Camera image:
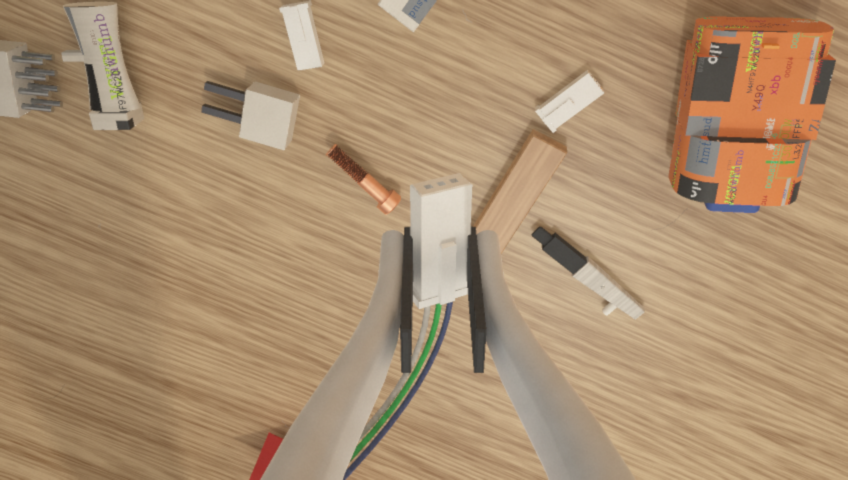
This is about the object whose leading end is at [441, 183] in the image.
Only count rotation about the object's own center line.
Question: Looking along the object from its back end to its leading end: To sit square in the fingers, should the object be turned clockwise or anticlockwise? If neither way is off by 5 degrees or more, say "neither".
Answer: Anticlockwise
